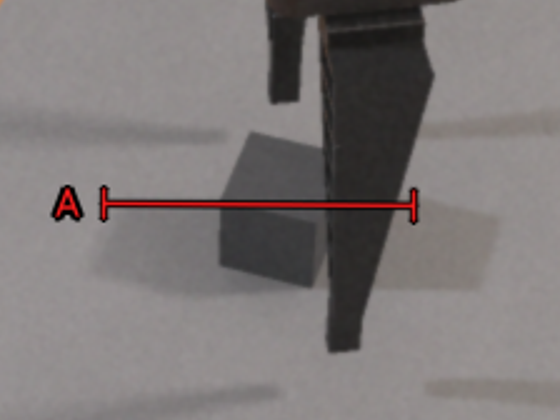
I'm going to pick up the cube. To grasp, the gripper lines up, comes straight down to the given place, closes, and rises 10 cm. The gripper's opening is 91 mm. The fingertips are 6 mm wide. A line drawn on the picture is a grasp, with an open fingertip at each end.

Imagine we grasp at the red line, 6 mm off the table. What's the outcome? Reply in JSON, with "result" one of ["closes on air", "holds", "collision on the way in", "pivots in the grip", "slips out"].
{"result": "holds"}
